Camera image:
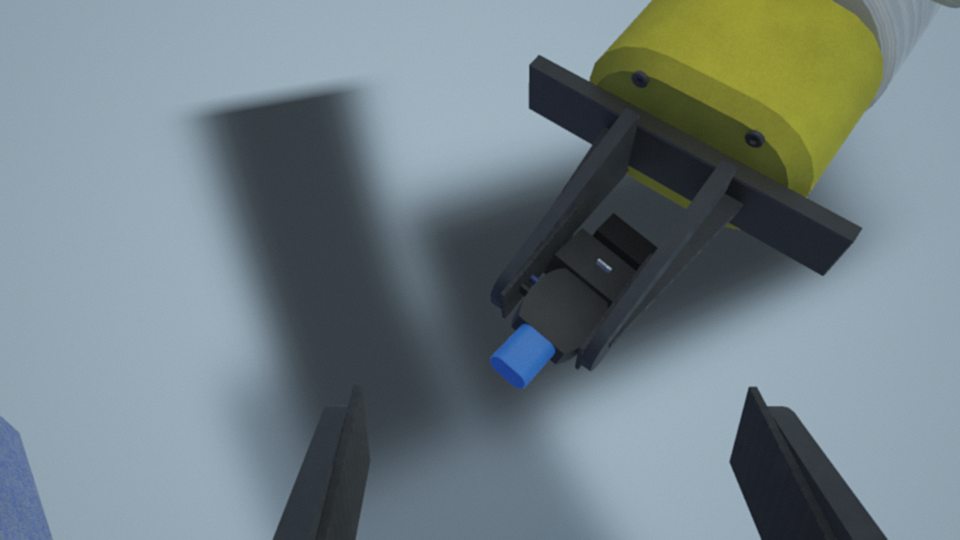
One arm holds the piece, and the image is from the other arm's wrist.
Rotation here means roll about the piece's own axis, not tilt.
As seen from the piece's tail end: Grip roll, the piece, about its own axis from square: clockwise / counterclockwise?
Counterclockwise
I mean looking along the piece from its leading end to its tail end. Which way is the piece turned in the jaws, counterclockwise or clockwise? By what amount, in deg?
Clockwise, 10°
